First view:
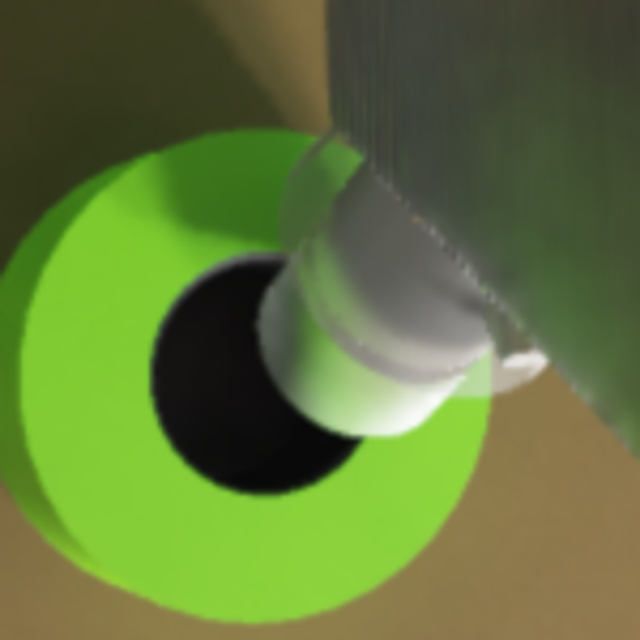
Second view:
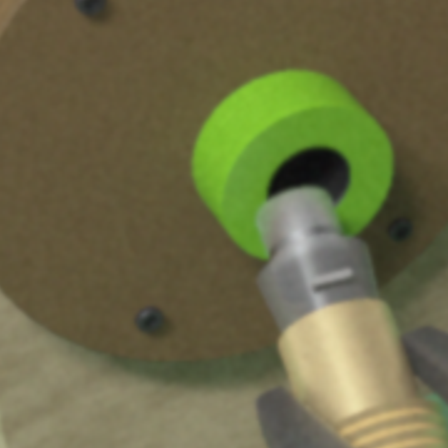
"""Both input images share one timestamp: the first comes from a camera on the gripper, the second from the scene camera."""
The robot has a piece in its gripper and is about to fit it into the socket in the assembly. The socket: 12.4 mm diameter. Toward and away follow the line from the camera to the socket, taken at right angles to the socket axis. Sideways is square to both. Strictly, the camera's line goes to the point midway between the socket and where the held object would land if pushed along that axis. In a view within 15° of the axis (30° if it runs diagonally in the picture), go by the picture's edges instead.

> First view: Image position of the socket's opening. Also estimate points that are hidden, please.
(269, 373)

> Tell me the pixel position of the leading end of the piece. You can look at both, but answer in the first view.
(351, 349)

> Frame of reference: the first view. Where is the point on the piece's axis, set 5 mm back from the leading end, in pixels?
(388, 303)

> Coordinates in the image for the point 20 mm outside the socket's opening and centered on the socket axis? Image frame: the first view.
(415, 377)

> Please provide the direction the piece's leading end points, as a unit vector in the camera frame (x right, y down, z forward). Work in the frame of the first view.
[-0.46, 0.52, 0.71]

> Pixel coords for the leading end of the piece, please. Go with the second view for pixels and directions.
(292, 206)

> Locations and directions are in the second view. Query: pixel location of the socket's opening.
(309, 184)

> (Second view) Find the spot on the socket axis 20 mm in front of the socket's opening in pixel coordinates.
(367, 254)

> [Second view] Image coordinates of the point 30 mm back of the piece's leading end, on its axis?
(355, 386)

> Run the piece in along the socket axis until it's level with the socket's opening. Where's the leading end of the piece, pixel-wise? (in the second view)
(285, 197)

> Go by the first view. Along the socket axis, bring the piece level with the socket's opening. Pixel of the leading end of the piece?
(334, 349)

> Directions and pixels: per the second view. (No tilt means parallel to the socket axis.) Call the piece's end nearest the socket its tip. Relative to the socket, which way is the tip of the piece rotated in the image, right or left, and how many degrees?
Right, 17.5 degrees

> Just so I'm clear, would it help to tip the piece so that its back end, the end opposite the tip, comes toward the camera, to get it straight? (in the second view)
Yes

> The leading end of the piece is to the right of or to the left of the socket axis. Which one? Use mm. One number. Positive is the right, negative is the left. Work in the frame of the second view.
-3.8

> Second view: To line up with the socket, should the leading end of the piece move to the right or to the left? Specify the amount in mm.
Right, 3.8 mm

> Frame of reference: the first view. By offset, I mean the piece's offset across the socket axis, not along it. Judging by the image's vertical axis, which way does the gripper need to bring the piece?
Down

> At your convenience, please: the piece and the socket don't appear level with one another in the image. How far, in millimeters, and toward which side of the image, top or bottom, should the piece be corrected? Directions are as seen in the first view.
Toward the bottom, 1.4 mm

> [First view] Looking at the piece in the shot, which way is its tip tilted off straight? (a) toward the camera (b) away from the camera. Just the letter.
a

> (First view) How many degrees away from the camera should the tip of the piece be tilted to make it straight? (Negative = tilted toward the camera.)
4.1°

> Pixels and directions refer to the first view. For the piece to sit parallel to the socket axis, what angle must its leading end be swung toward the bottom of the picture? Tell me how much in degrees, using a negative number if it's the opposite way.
-28.0

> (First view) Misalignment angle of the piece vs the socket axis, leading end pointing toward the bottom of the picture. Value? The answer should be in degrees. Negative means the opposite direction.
28.0
